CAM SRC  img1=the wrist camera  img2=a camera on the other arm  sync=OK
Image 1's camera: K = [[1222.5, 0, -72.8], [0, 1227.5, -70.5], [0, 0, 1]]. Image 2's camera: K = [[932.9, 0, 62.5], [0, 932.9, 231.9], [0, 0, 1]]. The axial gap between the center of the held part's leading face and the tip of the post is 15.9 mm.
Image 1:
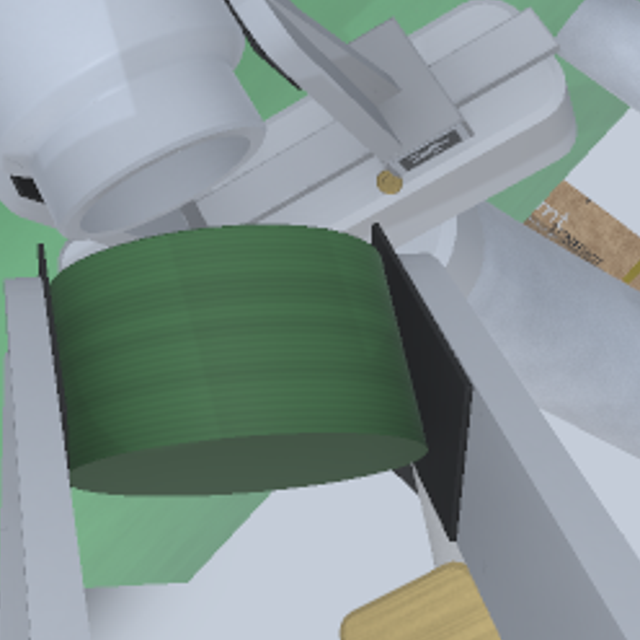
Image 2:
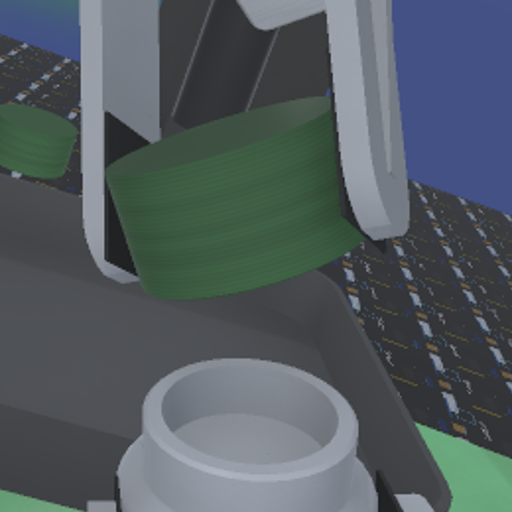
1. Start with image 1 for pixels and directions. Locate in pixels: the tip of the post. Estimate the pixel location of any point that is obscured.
x=165, y=186

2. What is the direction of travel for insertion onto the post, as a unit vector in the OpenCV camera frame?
[-0.39, -0.79, 0.48]

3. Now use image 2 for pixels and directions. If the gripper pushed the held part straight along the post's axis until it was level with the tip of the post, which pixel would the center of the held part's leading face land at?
x=249, y=343

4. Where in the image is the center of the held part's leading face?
x=254, y=253

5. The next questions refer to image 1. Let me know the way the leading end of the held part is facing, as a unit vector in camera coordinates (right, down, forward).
[-0.04, -0.84, 0.54]

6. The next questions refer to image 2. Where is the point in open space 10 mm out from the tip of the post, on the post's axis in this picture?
x=251, y=349

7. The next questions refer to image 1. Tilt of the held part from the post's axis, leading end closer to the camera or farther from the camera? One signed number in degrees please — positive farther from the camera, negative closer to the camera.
8

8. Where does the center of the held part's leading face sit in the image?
x=210, y=279

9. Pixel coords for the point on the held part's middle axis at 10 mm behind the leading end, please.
x=225, y=373

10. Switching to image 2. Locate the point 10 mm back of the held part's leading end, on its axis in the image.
x=235, y=192

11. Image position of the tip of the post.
x=248, y=410

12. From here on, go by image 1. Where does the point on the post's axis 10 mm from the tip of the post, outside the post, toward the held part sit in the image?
x=203, y=256

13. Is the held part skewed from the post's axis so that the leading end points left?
No

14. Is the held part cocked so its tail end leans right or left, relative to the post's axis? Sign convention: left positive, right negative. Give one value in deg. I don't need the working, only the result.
19

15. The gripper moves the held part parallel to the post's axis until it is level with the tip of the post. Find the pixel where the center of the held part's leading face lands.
x=142, y=152

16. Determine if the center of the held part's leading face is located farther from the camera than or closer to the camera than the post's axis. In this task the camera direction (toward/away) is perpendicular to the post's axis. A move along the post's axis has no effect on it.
Closer

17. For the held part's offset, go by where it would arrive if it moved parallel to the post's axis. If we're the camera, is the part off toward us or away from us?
toward us
